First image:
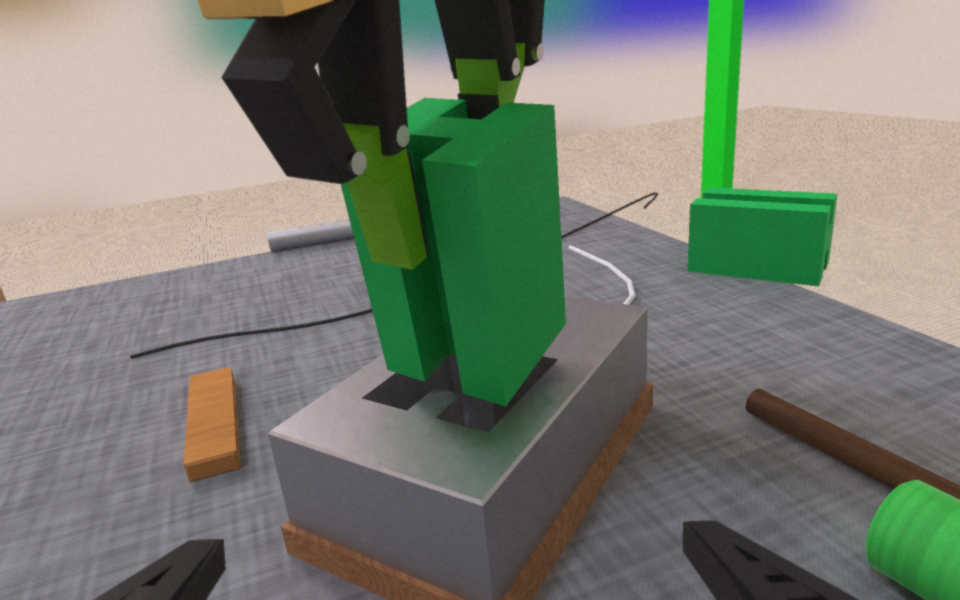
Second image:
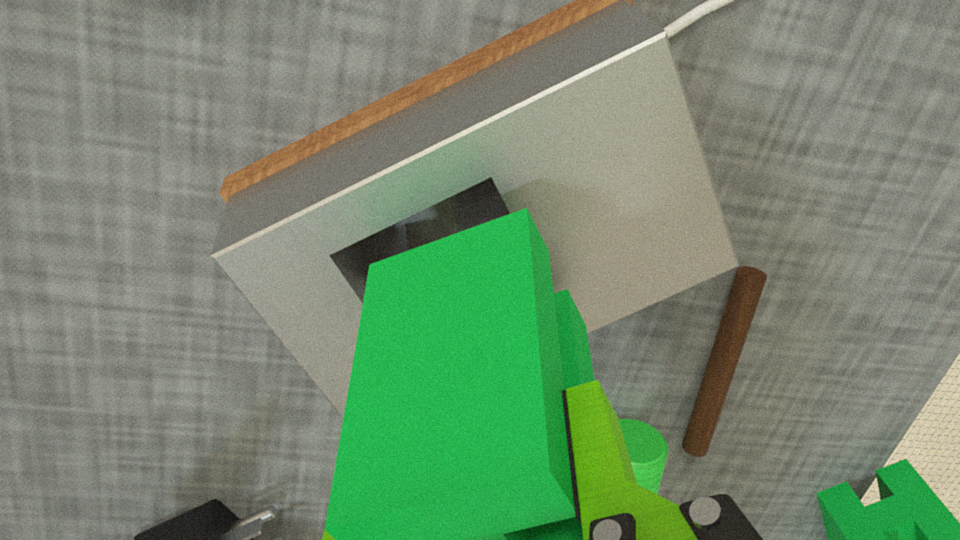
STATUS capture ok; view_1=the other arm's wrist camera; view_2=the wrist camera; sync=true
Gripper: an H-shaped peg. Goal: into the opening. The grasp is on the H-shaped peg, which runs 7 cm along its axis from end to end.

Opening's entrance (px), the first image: (462, 378)
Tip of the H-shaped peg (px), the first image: (478, 346)
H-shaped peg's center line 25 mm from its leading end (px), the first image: (468, 278)
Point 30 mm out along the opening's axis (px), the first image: (452, 288)
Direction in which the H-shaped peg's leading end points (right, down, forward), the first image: [0.12, 0.83, 0.55]
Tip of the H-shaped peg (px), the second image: (481, 295)
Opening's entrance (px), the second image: (448, 283)
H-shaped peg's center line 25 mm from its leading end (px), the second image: (482, 370)
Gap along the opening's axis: 8 mm
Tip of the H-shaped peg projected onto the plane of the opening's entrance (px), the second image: (477, 278)
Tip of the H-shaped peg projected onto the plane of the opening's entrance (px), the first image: (480, 369)
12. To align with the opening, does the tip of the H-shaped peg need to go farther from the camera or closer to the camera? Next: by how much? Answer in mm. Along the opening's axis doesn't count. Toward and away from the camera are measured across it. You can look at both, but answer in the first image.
4 mm closer
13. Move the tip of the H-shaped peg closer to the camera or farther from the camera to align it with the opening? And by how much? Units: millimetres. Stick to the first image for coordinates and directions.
4 mm closer
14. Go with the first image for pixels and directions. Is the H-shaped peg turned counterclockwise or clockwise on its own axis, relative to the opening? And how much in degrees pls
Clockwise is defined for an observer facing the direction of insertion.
0.0°
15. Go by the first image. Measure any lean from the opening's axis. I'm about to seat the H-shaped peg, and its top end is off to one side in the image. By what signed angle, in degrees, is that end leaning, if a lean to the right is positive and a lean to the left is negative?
-2.5°
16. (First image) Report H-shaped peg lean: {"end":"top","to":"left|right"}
{"end":"top","to":"left"}
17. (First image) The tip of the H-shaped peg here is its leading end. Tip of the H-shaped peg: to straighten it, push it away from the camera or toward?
Toward
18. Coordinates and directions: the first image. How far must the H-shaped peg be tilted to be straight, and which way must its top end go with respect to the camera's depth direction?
11.0 degrees, top end away from the camera
